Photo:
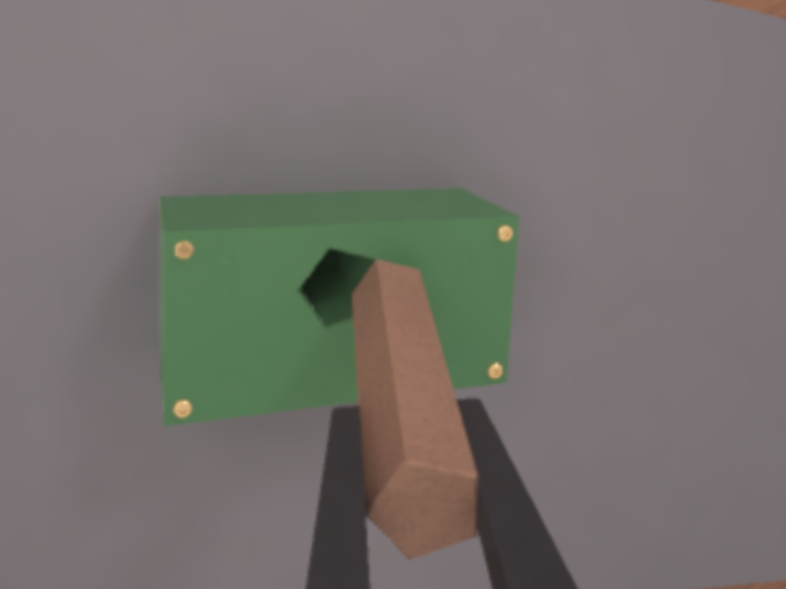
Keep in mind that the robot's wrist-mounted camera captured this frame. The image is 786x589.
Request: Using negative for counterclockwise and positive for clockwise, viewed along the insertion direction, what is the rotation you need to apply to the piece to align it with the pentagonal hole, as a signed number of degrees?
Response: +6°

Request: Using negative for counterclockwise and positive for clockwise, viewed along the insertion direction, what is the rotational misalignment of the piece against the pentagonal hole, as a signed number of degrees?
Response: -6°

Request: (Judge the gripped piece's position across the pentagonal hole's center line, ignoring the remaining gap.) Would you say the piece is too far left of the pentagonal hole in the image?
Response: No

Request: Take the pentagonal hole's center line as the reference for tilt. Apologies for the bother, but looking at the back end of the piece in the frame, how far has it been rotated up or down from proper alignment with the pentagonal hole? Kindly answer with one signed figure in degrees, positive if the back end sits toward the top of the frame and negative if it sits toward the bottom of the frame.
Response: -5°

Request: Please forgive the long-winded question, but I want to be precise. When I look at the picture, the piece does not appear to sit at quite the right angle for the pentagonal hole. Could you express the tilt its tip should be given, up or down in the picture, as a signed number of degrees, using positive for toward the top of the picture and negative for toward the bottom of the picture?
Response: -5°

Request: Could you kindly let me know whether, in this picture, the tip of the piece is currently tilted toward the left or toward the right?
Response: The tip is tilted toward the right.

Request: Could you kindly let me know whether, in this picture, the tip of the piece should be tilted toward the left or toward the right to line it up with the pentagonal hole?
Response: The tip should be tilted toward the left.
